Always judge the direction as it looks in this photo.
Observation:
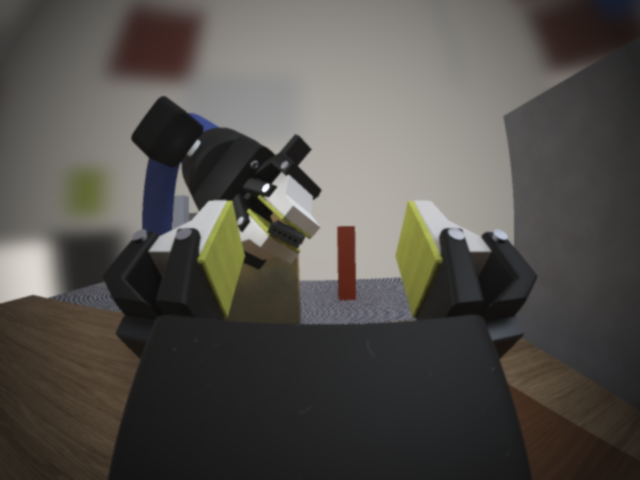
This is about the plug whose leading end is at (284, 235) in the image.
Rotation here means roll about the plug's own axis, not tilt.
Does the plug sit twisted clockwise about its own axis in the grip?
No
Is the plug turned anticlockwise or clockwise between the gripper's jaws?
Anticlockwise
